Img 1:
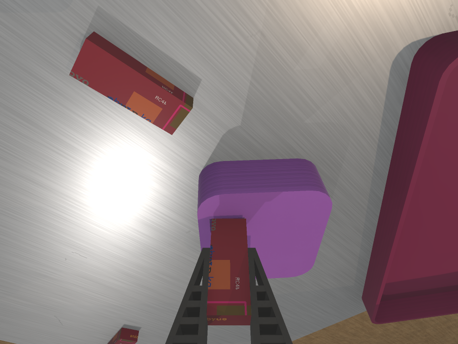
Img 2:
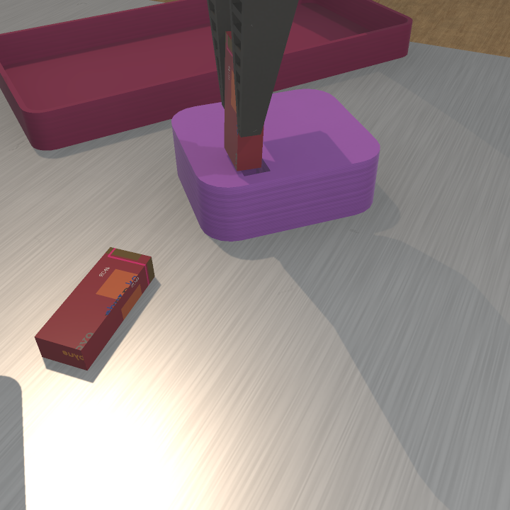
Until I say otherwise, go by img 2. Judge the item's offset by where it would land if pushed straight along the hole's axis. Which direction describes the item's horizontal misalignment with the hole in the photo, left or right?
Left
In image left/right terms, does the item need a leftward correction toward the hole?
No
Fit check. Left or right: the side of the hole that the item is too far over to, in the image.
Left
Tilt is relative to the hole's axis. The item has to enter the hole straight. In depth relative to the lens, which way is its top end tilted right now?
Toward the lens
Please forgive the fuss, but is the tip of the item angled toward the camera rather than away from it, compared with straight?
No
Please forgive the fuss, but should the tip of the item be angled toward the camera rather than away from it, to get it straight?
Yes
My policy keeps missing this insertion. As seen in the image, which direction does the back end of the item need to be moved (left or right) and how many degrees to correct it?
Left, 3 degrees
